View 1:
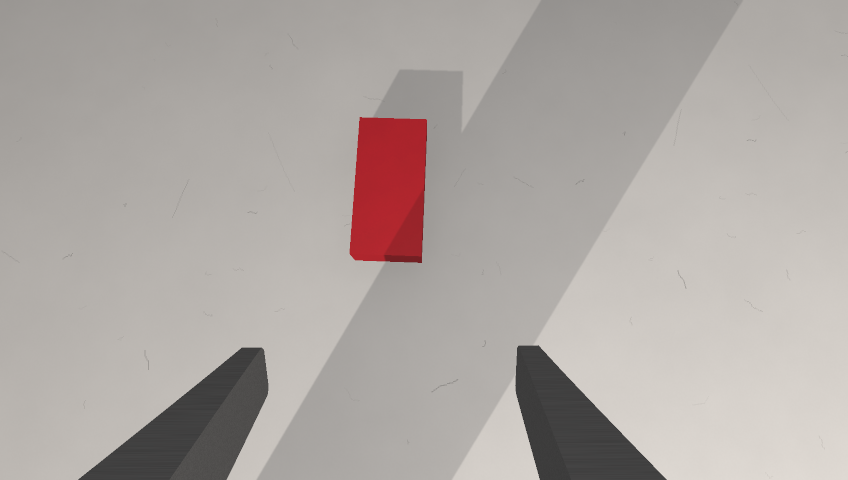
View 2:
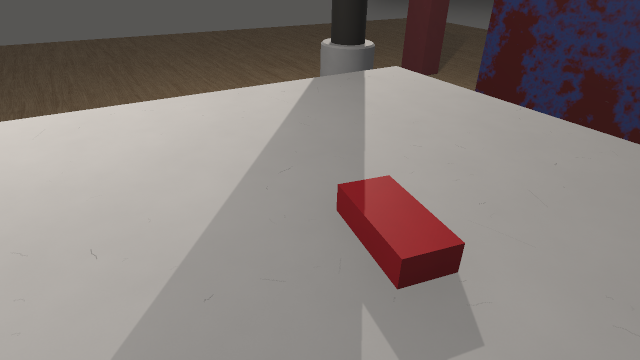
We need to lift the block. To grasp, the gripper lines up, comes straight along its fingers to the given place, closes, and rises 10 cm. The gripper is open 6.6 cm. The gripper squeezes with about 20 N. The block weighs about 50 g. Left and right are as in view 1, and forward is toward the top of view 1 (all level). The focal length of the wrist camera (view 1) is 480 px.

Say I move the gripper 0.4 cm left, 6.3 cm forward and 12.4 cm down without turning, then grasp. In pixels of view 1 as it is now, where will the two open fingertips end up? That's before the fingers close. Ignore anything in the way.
(342, 240) and (463, 239)

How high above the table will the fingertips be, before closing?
0.8 cm

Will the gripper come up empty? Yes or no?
No
